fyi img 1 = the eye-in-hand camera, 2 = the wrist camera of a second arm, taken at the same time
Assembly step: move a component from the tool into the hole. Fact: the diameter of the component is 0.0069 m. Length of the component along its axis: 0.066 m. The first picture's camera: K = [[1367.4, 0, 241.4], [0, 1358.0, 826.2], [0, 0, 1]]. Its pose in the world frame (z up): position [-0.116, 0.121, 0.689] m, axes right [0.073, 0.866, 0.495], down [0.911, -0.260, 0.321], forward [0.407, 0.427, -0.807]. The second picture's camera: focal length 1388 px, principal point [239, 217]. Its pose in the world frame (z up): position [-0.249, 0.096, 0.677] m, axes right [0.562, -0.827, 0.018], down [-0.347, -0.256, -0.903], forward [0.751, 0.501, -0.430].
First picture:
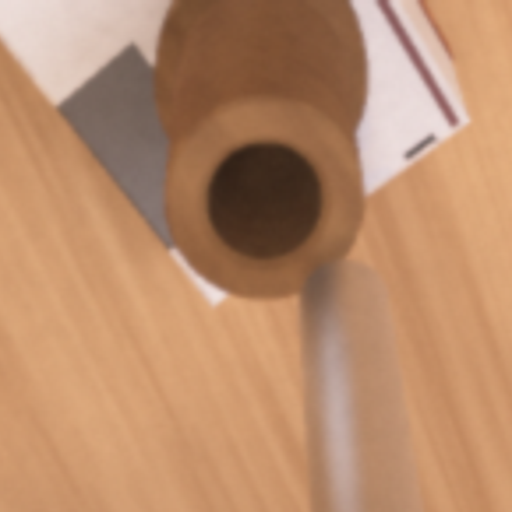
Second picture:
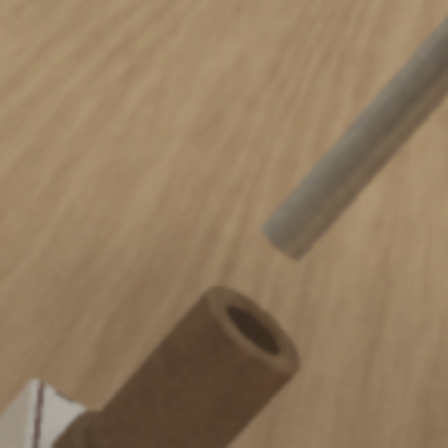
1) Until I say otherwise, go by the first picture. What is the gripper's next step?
Shift the component 6 mm to the left and 4 mm toward the viewer. Then push it straight in.

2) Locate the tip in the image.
[343, 304]

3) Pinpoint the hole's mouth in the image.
[264, 205]

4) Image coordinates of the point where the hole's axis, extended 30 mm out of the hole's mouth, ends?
[269, 398]

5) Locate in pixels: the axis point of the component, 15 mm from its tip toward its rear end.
[354, 404]

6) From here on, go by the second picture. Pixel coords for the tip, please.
[281, 242]

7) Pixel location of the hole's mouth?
[255, 327]

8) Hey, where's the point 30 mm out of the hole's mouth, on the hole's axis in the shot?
[408, 158]

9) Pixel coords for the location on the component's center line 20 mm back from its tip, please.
[381, 130]

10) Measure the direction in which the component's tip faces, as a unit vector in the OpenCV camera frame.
[-0.63, 0.72, 0.29]

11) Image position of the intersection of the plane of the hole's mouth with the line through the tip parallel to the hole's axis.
[236, 293]

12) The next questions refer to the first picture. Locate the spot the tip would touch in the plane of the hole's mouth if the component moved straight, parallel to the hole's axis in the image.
[337, 250]

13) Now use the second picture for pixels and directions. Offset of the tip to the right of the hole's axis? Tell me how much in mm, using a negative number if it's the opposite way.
-5
